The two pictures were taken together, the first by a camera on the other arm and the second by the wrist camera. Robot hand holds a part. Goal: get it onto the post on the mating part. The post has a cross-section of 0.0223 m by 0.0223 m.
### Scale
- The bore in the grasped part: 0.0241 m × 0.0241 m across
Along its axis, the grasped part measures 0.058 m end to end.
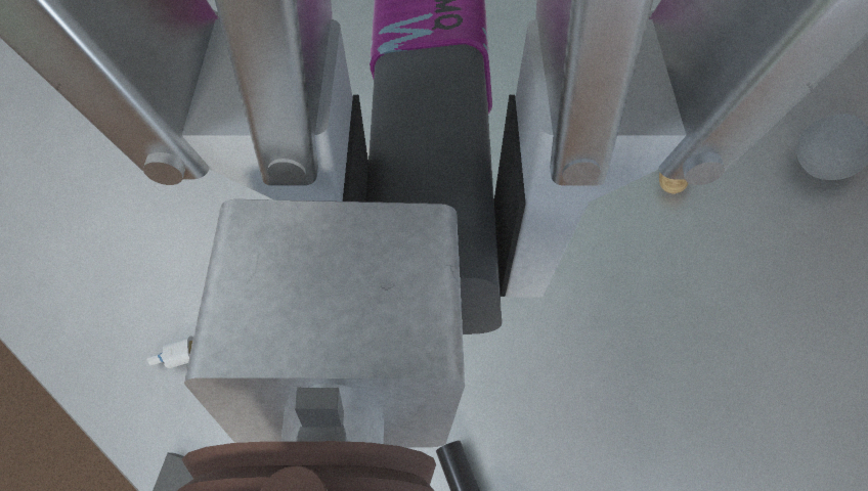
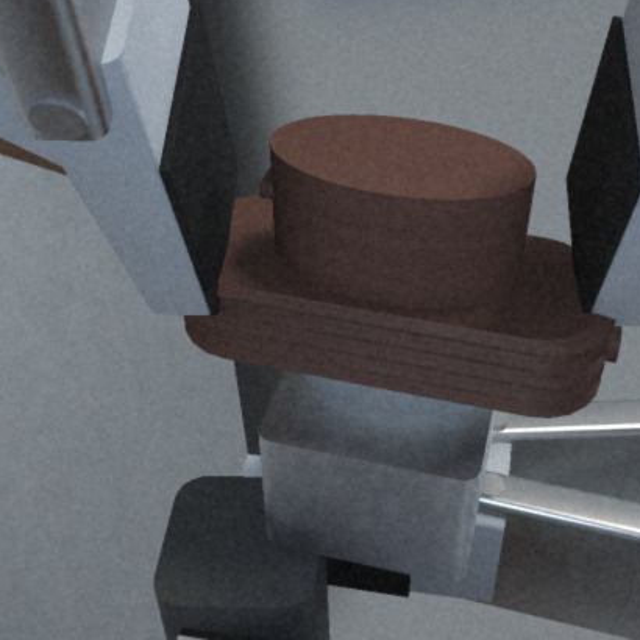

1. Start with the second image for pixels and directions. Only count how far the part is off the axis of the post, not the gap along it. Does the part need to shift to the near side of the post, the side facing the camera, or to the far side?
near
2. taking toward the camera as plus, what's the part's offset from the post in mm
-7 mm
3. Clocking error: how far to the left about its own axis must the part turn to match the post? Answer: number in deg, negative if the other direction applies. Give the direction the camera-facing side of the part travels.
-12
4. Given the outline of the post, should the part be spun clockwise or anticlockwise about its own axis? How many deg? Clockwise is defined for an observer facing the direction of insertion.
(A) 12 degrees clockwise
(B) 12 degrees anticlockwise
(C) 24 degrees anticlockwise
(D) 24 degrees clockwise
B
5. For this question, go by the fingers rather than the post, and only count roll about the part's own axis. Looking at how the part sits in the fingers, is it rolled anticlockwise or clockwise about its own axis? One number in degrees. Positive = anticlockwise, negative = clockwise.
-12
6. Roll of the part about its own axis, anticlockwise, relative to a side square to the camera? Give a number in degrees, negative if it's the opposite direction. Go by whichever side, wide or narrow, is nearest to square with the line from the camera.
-11
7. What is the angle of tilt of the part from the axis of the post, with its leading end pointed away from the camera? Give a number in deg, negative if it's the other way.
1
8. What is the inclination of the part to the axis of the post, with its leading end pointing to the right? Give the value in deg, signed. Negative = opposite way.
-1
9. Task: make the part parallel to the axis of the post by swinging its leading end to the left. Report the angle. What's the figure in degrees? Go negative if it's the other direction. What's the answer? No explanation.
-1
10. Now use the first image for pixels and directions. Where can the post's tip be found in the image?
(434, 311)
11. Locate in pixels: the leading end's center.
(346, 260)
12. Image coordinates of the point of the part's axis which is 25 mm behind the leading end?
(334, 440)
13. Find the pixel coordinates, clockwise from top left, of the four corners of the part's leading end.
(217, 197), (458, 202), (440, 306), (260, 304)
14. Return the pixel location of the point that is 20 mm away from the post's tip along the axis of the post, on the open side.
(434, 431)
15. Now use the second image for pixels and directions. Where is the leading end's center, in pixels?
(385, 484)
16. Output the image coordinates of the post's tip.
(242, 537)
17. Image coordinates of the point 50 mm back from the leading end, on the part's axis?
(398, 215)
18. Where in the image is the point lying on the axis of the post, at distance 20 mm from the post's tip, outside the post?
(229, 442)
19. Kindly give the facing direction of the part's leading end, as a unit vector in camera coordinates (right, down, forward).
[-0.05, 0.79, 0.62]
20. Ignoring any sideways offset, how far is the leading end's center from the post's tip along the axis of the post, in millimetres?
1 mm
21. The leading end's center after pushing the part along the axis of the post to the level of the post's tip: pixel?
(385, 487)
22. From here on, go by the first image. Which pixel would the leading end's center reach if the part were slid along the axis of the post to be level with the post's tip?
(346, 256)
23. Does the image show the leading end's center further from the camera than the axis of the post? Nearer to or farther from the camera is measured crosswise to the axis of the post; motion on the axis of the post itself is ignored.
No
